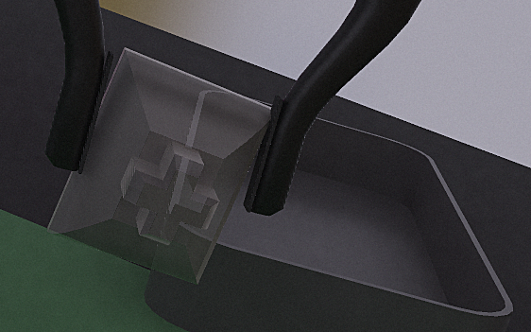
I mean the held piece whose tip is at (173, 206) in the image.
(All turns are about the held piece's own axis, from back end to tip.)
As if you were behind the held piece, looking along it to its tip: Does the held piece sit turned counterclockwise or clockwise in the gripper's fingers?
counterclockwise

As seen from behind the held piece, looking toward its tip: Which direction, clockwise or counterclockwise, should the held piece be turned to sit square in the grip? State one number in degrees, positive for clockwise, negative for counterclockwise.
+8

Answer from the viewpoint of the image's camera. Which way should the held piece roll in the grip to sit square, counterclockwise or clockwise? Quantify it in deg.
8° counterclockwise

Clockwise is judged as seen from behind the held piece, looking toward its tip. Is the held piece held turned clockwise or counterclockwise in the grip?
counterclockwise
